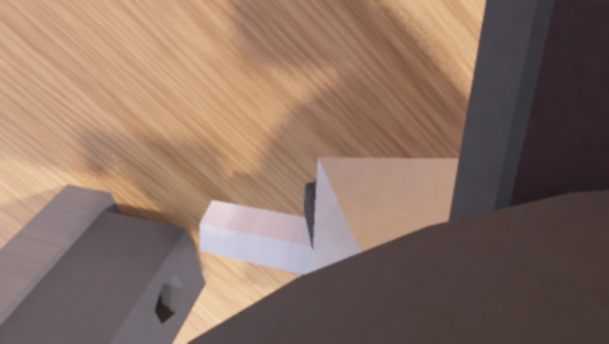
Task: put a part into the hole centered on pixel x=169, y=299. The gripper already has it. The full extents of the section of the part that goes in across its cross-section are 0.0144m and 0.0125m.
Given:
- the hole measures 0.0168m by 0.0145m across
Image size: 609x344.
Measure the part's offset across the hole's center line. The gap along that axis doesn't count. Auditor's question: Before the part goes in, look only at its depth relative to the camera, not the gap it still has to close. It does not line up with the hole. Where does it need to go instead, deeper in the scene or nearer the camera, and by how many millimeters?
Deeper in the scene, 35 mm
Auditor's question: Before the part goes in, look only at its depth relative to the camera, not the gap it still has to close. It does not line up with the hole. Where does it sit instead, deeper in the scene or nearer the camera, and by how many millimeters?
Nearer the camera, 35 mm
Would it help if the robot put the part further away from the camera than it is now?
Yes
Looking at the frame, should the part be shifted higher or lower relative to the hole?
Lower
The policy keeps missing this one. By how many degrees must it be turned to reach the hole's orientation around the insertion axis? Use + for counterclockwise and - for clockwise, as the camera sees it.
23°
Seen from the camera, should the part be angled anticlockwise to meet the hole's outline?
Yes
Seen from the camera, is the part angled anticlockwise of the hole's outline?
No
